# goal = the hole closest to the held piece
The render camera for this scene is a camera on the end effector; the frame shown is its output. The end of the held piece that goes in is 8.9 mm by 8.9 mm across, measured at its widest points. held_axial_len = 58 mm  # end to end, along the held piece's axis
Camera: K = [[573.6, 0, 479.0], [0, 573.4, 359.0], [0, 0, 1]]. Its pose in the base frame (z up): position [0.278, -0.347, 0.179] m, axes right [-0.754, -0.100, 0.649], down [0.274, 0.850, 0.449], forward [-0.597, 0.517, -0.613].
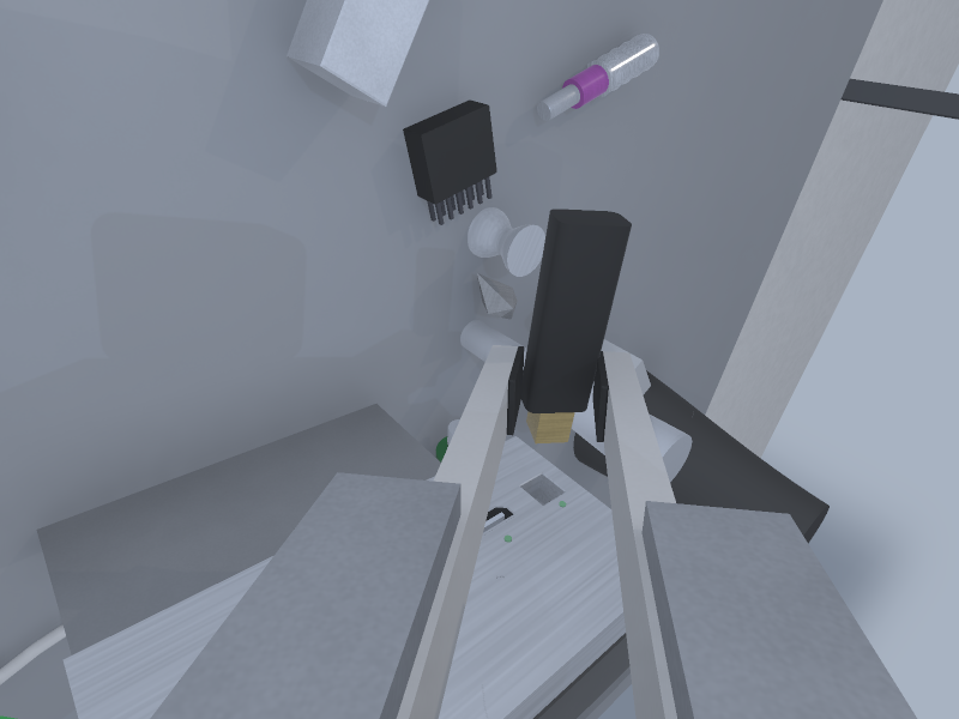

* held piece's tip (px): (546, 432)
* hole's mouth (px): (542, 488)
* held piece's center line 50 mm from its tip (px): (583, 252)
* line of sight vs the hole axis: 47°
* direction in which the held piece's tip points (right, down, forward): [-0.10, 0.85, 0.52]
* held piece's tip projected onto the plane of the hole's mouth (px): (533, 495)
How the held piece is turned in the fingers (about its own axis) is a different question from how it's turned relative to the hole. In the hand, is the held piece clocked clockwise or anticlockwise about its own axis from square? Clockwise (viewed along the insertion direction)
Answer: anticlockwise
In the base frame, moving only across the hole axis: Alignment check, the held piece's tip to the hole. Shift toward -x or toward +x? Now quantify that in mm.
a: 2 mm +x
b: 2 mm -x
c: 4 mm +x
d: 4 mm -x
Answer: d
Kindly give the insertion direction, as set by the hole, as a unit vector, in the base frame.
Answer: [0.00, 1.00, 0.00]
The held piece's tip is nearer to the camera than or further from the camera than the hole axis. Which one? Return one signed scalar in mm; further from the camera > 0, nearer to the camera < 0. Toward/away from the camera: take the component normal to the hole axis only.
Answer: -3
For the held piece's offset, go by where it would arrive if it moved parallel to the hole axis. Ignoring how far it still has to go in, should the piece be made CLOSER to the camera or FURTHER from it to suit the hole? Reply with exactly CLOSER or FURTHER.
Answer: FURTHER
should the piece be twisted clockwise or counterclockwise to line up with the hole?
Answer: counterclockwise
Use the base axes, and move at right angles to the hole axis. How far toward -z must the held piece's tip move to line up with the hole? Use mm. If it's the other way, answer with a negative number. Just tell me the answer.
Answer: 0
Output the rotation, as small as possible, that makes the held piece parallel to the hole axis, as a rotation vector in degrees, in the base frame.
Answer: [0, 0, 0]
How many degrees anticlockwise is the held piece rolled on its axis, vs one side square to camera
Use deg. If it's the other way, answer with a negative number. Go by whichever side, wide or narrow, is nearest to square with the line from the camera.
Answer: 23
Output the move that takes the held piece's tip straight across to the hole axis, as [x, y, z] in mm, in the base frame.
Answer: [-4.0, 0.0, -0.4]
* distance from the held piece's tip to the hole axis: 4 mm
